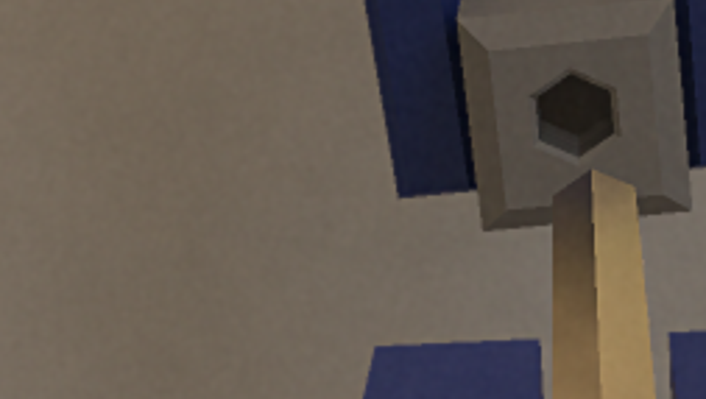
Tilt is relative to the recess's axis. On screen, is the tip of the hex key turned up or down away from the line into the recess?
up
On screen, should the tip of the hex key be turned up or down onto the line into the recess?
down
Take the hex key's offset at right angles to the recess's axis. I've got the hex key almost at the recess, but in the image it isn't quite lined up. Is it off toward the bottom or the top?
top
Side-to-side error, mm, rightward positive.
1 mm
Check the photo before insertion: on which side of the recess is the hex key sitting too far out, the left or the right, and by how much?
The right, 1 mm
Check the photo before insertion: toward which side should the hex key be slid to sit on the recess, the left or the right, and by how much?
The left, 1 mm
